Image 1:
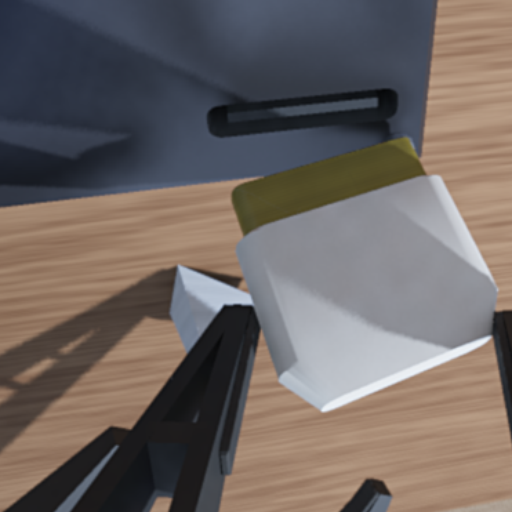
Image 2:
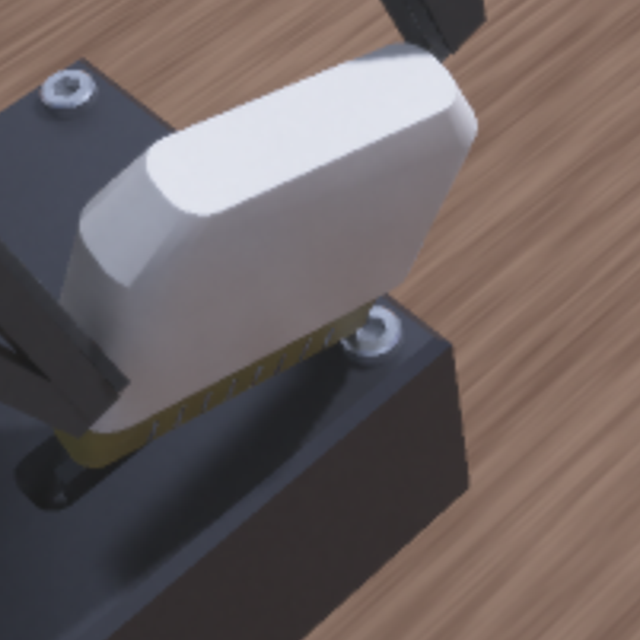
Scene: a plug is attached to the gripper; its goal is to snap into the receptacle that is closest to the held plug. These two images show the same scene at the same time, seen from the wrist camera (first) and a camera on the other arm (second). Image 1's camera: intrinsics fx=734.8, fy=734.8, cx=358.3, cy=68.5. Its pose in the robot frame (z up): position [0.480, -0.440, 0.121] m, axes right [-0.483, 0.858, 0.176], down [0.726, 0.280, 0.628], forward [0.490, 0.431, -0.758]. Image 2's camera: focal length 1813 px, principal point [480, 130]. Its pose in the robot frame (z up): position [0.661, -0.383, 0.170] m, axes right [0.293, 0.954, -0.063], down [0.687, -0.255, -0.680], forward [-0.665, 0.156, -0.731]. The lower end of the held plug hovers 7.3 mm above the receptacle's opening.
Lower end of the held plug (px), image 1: [322, 168]
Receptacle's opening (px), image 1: [304, 113]
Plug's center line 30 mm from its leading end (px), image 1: [393, 334]
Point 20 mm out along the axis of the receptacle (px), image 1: [320, 200]
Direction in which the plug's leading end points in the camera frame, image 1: [-0.39, -0.78, 0.49]
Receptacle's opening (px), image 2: [168, 385]
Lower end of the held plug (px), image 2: [216, 366]
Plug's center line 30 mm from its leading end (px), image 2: [291, 169]
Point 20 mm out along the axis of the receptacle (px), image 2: [125, 255]
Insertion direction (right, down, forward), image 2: [0.06, 0.68, 0.73]
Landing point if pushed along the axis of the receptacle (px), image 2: [229, 411]
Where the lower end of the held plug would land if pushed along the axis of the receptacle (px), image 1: [317, 139]

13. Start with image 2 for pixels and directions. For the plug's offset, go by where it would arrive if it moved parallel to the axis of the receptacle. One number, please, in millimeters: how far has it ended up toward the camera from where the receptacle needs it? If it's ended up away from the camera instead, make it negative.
+5.1 mm

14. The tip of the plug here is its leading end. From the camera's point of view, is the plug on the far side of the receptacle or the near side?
The near side

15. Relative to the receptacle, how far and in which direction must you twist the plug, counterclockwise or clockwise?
Twist it 4° counterclockwise.

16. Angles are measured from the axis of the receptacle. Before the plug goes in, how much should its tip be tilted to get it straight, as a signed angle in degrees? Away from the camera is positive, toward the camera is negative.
-10°

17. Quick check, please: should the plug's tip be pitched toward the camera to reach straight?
Yes

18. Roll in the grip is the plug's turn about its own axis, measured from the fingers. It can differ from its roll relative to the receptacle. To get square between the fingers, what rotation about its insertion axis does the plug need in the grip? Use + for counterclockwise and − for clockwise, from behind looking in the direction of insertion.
12°

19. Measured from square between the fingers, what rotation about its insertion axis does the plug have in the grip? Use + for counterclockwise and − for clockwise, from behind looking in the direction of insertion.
-12°

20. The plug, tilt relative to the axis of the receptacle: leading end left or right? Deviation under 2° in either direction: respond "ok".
Left

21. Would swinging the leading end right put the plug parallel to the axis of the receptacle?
Yes

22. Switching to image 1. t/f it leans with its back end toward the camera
false

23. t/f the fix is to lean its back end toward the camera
true
